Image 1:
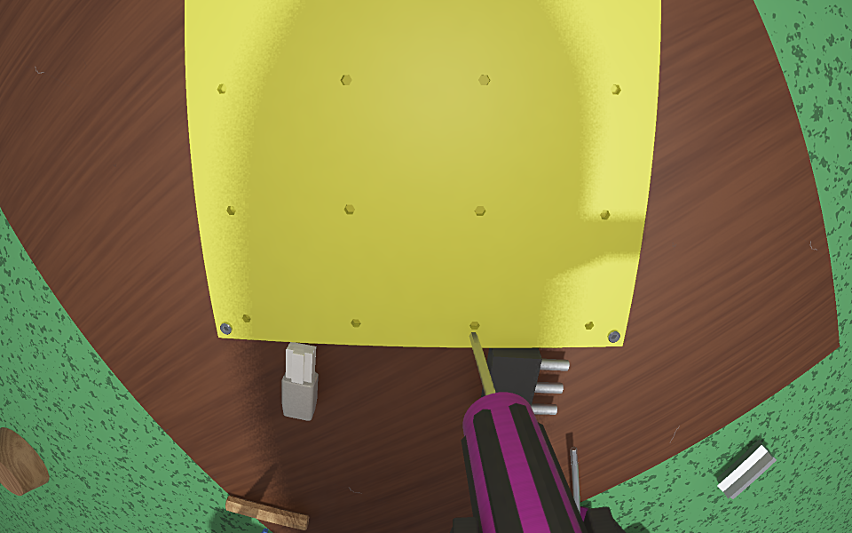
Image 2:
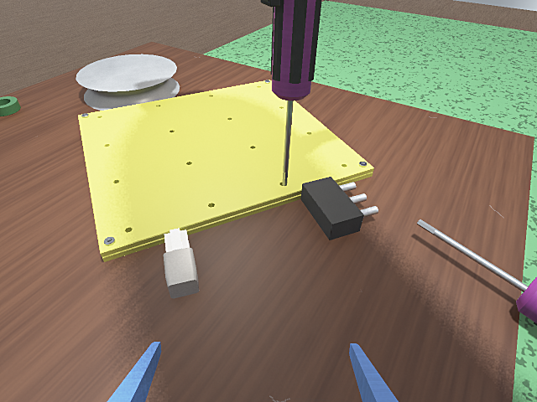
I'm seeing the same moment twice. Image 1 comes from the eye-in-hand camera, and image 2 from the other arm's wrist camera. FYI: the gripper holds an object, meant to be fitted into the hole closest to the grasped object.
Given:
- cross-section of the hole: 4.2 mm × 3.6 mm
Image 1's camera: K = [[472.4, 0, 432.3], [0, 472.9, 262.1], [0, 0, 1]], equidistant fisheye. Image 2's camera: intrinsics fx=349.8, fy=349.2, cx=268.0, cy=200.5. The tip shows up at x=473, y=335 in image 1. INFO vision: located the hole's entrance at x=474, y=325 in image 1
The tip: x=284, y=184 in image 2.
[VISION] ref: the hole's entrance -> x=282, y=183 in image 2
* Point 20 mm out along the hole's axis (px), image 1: x=478, y=352
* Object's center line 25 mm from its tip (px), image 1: x=482, y=365
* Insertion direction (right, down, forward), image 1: [0.02, -0.36, 0.93]
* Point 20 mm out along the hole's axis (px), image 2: x=283, y=157
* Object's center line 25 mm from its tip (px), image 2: x=287, y=148
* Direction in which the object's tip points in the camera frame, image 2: [-0.03, 0.81, 0.58]
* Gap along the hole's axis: 1.9 mm
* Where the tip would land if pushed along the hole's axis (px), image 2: x=284, y=187
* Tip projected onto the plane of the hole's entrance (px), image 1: x=473, y=333
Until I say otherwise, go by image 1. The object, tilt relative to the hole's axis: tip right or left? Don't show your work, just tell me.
Left
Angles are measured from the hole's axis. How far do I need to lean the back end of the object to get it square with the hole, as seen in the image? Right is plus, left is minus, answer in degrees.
-4°
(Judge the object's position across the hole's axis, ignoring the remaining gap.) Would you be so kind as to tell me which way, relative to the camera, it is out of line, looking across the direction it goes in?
Away from the camera
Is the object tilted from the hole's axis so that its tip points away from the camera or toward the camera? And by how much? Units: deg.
4° away
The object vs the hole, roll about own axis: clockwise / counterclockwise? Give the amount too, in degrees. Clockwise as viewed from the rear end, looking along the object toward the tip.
Can't tell exactly from this view: probably between 18° clockwise and 13° counterclockwise. A closer look or another angle would help.
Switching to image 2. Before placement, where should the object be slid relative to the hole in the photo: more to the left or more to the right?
It should be slid more to the left.
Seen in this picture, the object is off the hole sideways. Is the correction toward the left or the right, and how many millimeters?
Toward the left, 1.3 mm
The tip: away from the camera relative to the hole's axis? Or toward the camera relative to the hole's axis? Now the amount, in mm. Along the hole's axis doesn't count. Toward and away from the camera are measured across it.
3.2 mm toward
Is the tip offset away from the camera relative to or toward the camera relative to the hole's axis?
Toward
